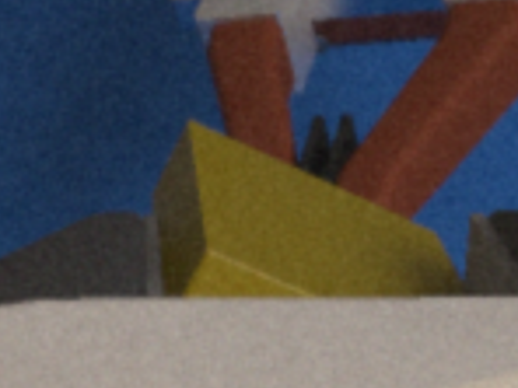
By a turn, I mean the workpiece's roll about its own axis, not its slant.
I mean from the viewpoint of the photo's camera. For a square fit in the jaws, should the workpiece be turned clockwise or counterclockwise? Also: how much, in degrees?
25.2° counterclockwise
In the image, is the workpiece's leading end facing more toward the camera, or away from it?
Away
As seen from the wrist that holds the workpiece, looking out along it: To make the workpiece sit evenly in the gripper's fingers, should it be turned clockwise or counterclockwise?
Counterclockwise
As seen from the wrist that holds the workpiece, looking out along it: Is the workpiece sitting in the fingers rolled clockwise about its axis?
Yes
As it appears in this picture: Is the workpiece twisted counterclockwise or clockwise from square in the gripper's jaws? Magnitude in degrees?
25.2° clockwise
